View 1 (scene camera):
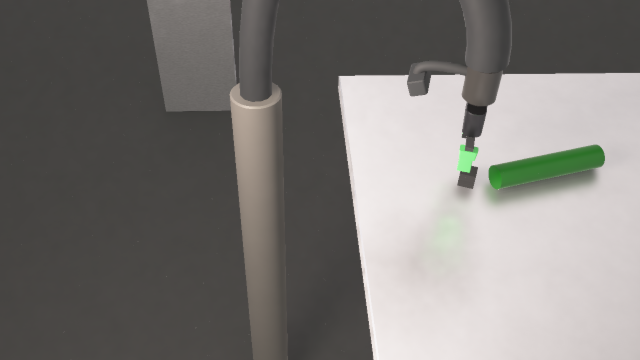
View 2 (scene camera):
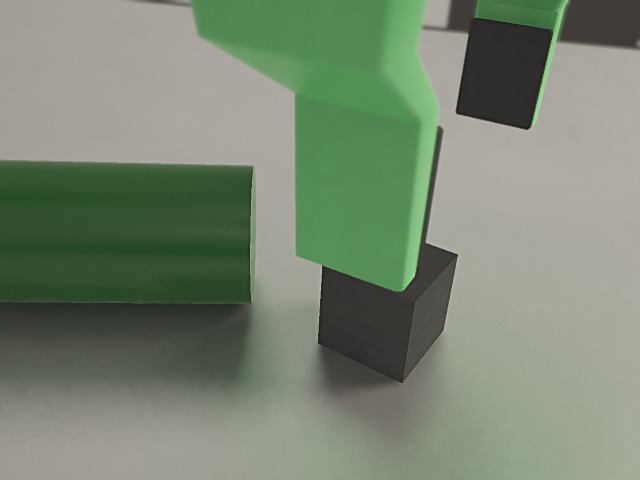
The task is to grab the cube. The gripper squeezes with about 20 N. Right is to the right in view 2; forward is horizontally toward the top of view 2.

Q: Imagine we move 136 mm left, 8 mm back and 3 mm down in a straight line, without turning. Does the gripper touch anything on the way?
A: No
